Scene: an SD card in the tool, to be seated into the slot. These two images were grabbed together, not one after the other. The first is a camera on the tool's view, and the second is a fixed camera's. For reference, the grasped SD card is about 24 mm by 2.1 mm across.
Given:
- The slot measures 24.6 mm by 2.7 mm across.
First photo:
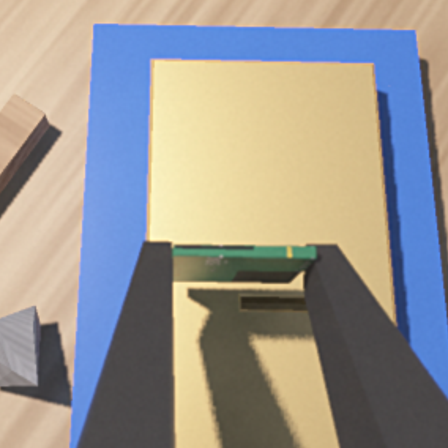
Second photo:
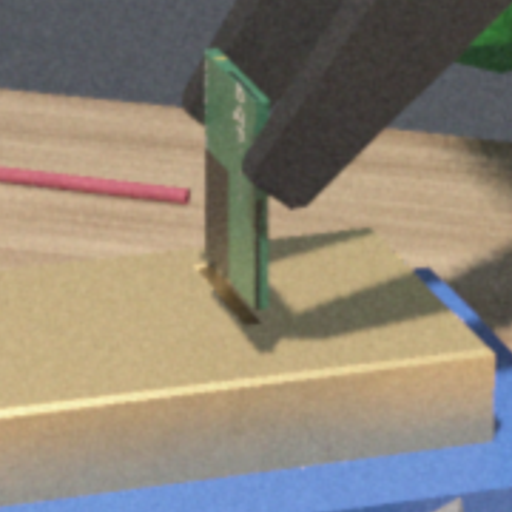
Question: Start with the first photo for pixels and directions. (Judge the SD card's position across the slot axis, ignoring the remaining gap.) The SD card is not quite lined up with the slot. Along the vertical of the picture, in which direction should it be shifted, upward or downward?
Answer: Downward
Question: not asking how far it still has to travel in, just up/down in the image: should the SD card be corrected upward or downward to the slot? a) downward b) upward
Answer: a
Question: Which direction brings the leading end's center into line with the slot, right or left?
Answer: right
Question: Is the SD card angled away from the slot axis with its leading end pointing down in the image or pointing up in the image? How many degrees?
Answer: 0 degrees
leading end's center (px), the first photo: [229, 277]
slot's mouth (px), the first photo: [299, 303]
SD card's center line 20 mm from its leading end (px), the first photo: [238, 262]
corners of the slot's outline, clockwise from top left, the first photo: [240, 295], [357, 298], [358, 311], [241, 309]
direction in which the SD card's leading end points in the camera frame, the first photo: [-0.01, 0.39, 0.92]
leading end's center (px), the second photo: [236, 280]
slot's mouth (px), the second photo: [229, 293]
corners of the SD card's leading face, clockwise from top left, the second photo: [204, 252], [218, 251], [268, 309], [254, 311]
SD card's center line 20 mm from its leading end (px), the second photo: [236, 152]
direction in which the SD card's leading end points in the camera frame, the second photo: [0.00, 0.93, 0.37]
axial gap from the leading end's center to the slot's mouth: 8.4 mm
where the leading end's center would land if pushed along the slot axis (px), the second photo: [235, 333]
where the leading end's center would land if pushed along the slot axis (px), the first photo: [226, 283]
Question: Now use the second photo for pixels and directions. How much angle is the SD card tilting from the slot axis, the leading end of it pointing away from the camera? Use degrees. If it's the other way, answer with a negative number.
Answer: 0
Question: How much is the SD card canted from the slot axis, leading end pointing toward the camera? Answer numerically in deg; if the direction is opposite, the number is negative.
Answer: 0
